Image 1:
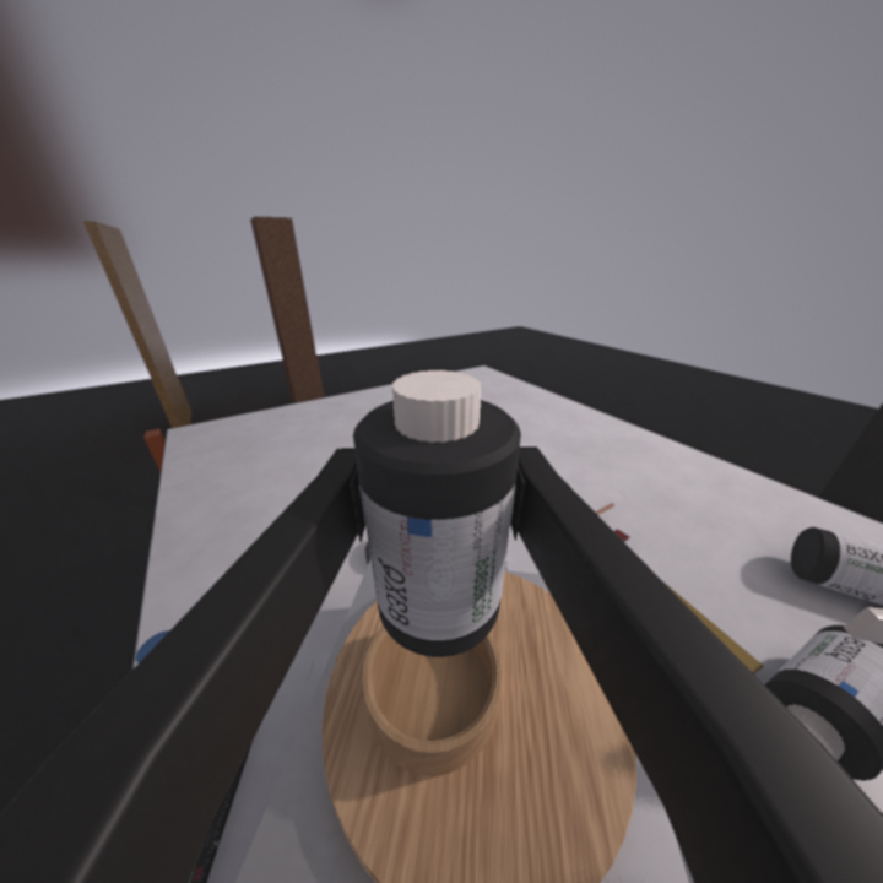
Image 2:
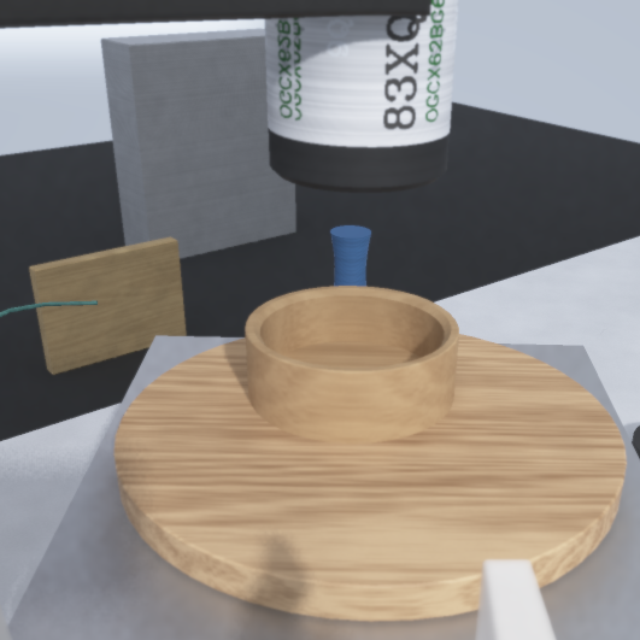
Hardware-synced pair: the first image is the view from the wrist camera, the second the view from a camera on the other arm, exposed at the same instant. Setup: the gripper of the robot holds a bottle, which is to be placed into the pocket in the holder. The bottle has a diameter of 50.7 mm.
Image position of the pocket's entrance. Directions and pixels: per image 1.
(432, 663)

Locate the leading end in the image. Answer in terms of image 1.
(438, 597)

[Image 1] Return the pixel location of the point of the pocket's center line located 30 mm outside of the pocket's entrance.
(431, 626)

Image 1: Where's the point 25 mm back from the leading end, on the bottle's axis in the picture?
(438, 555)

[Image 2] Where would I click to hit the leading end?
(358, 170)

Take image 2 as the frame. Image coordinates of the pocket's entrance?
(352, 324)

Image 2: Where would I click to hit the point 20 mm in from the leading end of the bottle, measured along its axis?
(359, 97)

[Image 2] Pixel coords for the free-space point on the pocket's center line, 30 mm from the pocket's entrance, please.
(354, 232)

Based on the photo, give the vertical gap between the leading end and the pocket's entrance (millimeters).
49.1

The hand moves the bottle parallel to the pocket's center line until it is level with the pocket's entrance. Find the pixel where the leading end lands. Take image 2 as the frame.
(355, 328)

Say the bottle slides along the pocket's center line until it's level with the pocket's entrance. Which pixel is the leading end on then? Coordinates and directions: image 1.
(439, 662)

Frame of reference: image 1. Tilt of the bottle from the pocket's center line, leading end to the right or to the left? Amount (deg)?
0 deg

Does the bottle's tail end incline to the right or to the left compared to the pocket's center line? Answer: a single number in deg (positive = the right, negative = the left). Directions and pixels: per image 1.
0
